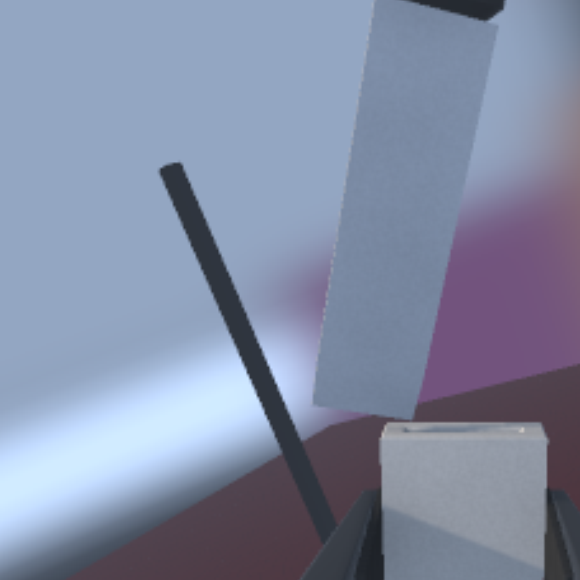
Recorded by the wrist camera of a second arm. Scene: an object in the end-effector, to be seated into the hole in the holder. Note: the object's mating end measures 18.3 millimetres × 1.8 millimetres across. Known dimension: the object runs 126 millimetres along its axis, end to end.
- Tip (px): (362, 412)
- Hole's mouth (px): (463, 429)
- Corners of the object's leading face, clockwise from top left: (312, 403), (411, 418), (412, 420), (312, 405)
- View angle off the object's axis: 70°
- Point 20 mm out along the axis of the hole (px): (463, 313)
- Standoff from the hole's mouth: 3.2 mm
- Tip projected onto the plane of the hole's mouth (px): (363, 430)
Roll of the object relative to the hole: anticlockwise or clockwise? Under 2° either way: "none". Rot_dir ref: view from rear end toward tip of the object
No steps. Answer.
Anticlockwise
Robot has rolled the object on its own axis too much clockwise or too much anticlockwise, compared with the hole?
anticlockwise
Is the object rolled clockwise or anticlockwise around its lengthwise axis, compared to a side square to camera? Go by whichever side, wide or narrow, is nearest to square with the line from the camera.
Anticlockwise
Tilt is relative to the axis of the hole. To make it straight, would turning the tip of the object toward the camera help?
Yes
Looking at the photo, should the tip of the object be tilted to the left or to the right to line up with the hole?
To the right.
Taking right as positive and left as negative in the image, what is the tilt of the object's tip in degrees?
-12°
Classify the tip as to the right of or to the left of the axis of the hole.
Left
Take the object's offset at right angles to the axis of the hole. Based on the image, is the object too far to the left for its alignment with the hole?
Yes
